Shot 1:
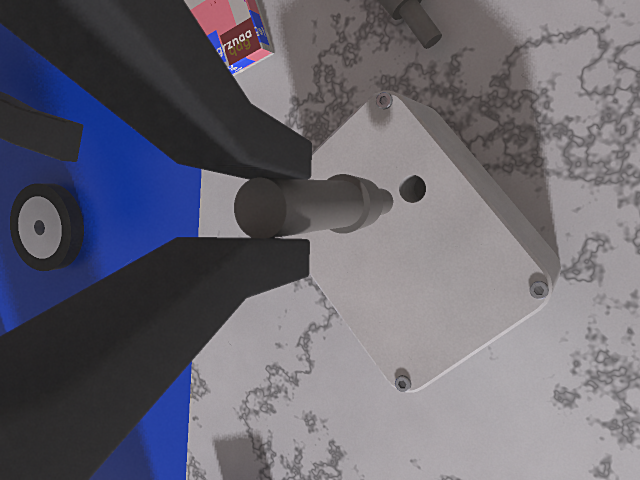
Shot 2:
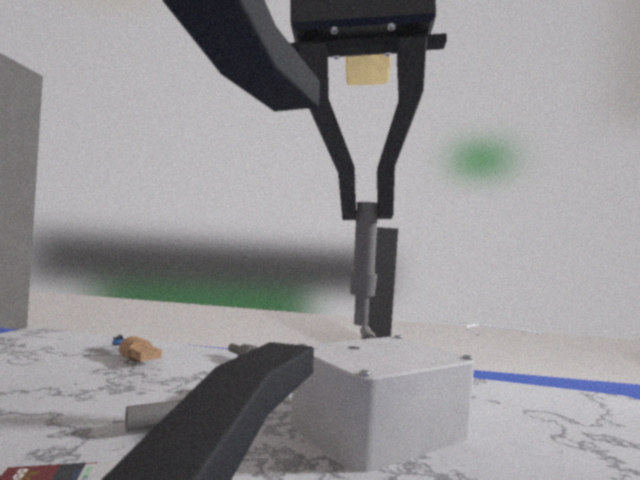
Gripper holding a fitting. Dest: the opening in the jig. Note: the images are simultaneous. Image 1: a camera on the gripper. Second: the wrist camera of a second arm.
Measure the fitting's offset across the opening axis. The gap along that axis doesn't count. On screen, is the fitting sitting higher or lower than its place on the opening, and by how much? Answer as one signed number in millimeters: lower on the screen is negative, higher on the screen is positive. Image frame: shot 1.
-3.6 mm
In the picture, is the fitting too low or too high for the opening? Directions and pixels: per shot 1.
It's too low in the picture.
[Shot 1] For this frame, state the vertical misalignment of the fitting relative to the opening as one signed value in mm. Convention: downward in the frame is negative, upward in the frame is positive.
-3.6 mm
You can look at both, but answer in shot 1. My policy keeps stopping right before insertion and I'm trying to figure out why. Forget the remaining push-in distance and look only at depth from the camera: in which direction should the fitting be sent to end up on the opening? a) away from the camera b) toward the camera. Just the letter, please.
b
